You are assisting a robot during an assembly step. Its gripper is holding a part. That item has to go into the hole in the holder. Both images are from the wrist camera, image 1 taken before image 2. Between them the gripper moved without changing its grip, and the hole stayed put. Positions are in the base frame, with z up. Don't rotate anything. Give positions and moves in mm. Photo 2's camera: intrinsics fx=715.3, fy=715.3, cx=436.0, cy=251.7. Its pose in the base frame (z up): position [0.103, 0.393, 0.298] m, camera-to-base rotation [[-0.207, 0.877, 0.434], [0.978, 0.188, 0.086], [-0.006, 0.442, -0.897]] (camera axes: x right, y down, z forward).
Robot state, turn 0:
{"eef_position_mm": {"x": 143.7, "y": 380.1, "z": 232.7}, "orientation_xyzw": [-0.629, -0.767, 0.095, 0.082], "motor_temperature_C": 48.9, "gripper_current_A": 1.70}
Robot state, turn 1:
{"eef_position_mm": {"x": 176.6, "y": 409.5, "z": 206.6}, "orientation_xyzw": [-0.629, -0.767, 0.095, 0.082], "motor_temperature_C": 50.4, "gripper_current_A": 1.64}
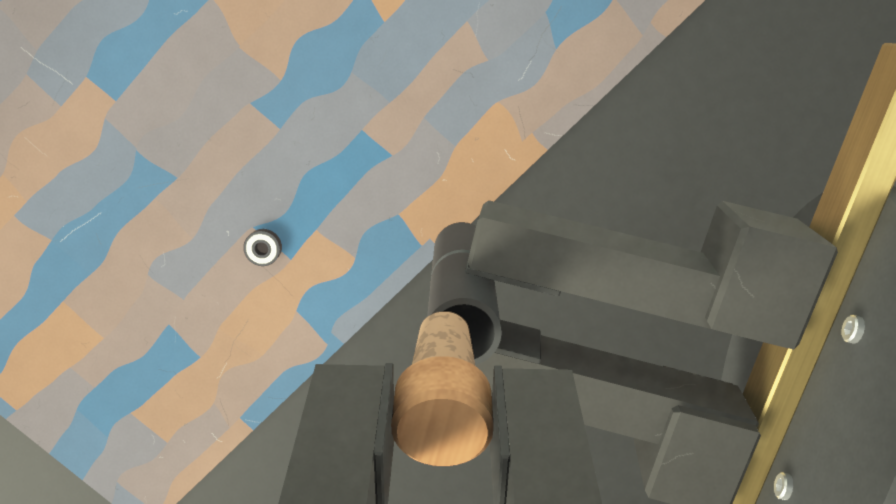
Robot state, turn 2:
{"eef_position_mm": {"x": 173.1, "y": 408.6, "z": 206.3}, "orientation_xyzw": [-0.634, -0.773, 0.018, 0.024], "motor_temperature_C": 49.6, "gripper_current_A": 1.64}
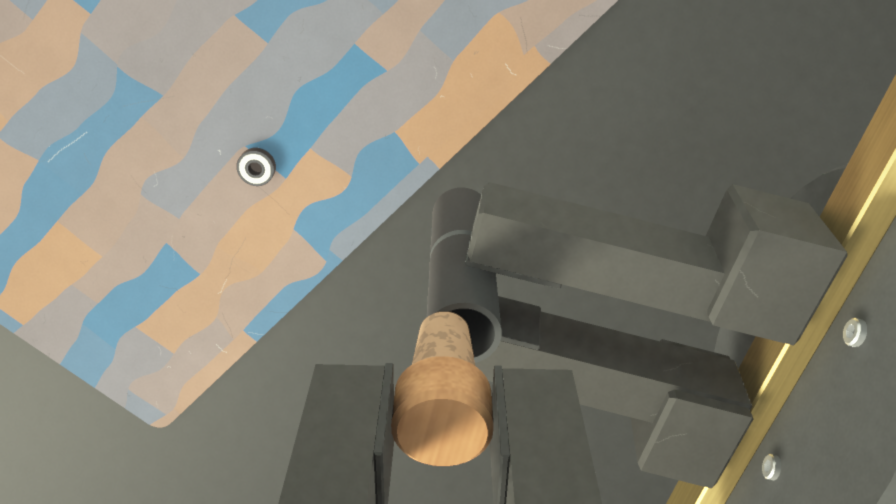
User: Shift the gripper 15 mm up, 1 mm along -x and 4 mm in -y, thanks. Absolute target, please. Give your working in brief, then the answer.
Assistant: Now at {"x": 173.1, "y": 408.6, "z": 206.3}
Move by {"x": -1.0, "y": -4.0, "z": 15.0}
x: 173.1 - 1.0 = 172.1
y: 408.6 - 4.0 = 404.6
z: 206.3 + 15.0 = 221.3
So: {"x": 172.1, "y": 404.6, "z": 221.3}

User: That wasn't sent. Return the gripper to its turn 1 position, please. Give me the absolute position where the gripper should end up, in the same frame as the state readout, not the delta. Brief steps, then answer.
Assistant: Now at {"x": 173.1, "y": 408.6, "z": 206.3}
Move by {"x": 3.5, "y": 0.9, "z": 0.3}
x: 173.1 + 3.5 = 176.6
y: 408.6 + 0.9 = 409.5
z: 206.3 + 0.3 = 206.6
So: {"x": 176.6, "y": 409.5, "z": 206.6}

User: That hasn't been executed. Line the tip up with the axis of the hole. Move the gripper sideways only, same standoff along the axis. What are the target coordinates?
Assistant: {"x": 173.0, "y": 412.2, "z": 206.3}
